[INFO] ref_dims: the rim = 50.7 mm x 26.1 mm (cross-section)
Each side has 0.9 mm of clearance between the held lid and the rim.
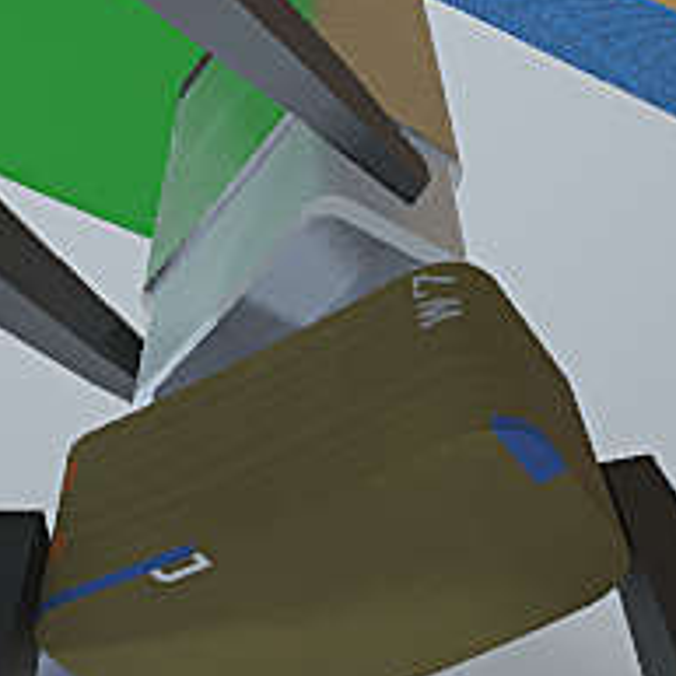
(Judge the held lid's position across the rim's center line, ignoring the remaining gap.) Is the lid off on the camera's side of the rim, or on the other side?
the camera's side
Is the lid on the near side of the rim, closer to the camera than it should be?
Yes
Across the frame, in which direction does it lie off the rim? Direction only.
right
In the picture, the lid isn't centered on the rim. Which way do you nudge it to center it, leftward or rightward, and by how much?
Leftward, 3.2 mm
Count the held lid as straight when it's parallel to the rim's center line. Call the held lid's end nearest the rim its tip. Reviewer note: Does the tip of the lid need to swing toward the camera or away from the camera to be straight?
The tip needs to swing 3° toward the camera.
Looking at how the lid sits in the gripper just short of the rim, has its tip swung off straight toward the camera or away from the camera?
Its tip has swung 3° away from the camera.
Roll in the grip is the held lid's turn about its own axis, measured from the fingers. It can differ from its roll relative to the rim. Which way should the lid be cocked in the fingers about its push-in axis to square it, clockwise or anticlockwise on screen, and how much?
clockwise, 29°
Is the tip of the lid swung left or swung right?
It's swung left.
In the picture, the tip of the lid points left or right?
left
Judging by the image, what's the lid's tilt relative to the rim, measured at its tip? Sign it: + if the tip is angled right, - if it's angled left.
-3°
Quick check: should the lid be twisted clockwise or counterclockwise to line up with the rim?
counterclockwise
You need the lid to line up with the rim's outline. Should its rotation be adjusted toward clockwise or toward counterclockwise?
It should be adjusted toward counterclockwise.
